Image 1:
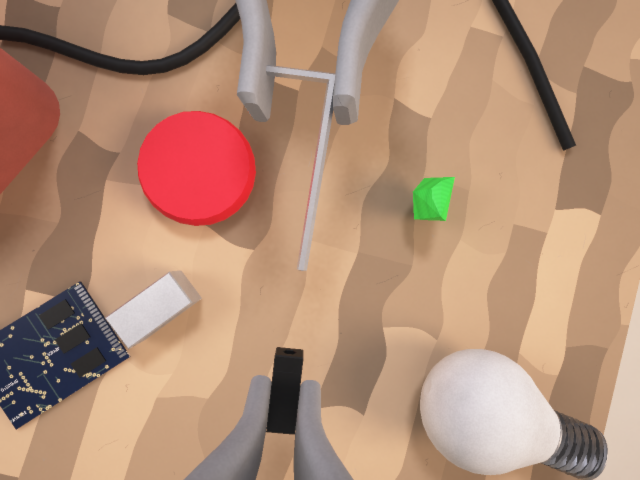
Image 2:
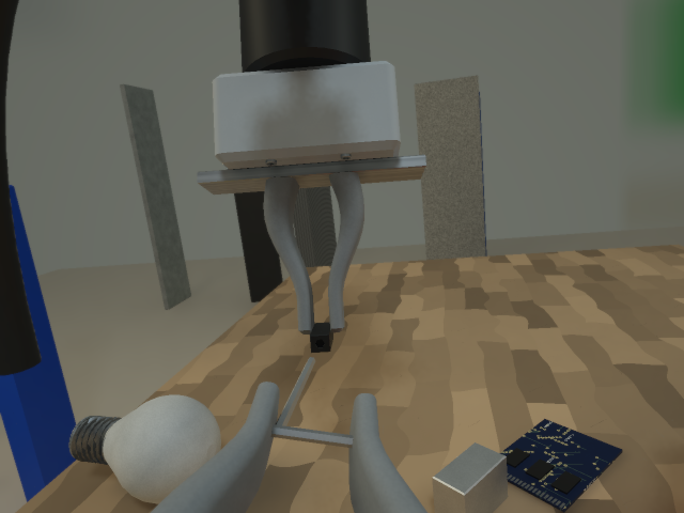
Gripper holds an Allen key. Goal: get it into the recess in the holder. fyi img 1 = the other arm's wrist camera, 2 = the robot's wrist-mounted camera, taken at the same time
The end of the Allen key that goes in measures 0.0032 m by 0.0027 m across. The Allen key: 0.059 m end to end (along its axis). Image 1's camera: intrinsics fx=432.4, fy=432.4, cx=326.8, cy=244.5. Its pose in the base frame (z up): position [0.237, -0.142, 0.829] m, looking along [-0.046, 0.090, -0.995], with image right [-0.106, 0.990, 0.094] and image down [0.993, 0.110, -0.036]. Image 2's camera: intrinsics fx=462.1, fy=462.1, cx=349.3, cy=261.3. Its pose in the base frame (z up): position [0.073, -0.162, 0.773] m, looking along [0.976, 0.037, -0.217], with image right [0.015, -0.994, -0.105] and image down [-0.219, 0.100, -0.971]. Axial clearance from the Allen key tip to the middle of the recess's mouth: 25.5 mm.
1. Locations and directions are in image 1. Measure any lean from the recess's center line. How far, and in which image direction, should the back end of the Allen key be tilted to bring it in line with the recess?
3° to the left
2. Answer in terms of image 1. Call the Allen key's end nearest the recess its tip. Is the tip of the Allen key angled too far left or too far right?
Too far left
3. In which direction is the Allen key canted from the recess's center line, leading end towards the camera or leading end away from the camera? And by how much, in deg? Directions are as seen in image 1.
Towards, 1°
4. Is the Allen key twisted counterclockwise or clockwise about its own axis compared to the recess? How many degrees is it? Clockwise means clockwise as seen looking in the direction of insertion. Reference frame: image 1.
Hard to tell from this view: somewhere between 25° clockwise and 11° counterclockwise. I'd look again from closer, or from another side.
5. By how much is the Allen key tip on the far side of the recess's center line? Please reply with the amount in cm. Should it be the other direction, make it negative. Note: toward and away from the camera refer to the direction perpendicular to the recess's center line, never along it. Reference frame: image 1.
-0.1
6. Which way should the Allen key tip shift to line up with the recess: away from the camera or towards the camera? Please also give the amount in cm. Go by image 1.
Away, 0.1 cm
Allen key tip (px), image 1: (301, 270)
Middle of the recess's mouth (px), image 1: (289, 351)
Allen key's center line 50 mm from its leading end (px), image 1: (329, 103)
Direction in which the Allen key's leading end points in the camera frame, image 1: [-0.16, 0.98, 0.06]
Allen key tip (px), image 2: (311, 360)
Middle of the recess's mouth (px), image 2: (319, 343)
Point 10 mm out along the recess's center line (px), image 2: (317, 350)
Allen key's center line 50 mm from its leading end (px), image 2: (283, 419)
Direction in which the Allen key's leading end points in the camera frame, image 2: [0.08, -0.12, 0.99]
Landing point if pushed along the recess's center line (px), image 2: (318, 342)
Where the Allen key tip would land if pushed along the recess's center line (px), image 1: (292, 352)
